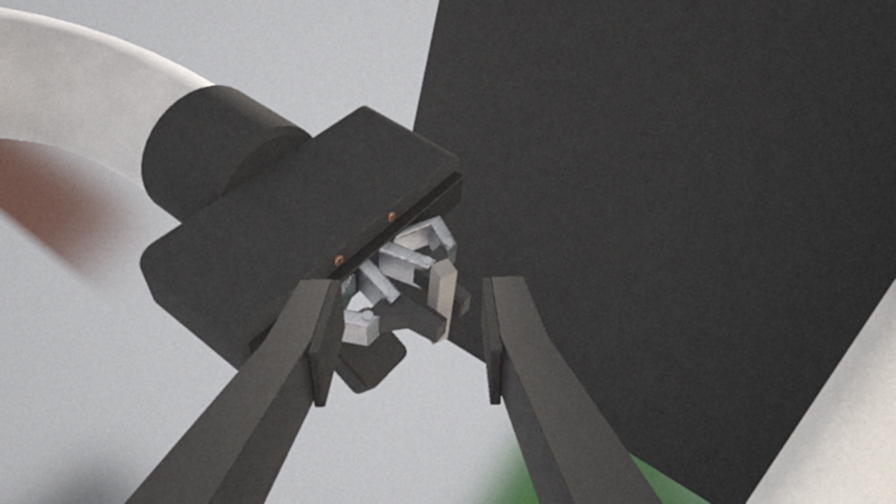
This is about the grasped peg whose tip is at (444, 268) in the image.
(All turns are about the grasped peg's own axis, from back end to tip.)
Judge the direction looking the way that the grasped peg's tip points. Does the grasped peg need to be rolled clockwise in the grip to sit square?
yes
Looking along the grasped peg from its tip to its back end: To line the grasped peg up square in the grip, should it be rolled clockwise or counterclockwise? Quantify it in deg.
23° counterclockwise
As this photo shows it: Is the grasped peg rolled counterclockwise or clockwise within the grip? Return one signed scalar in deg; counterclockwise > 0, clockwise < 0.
-23
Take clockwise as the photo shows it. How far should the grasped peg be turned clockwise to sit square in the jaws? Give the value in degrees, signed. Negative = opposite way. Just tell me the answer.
-23
